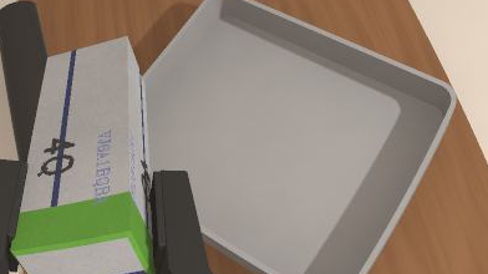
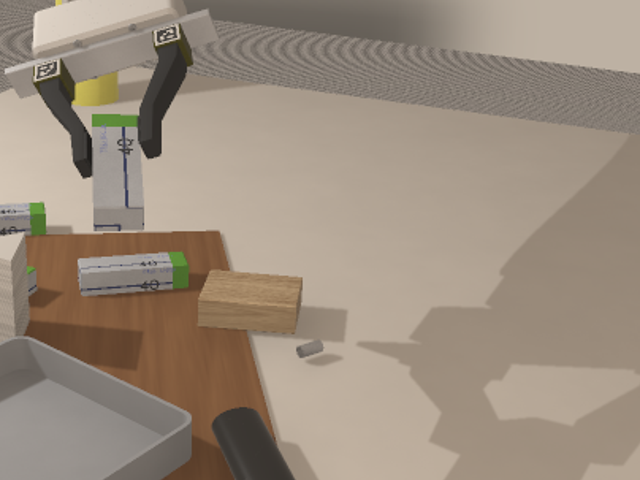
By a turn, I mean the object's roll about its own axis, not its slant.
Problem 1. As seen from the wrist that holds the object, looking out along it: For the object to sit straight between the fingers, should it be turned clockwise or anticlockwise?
clockwise
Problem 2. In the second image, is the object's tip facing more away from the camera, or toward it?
toward
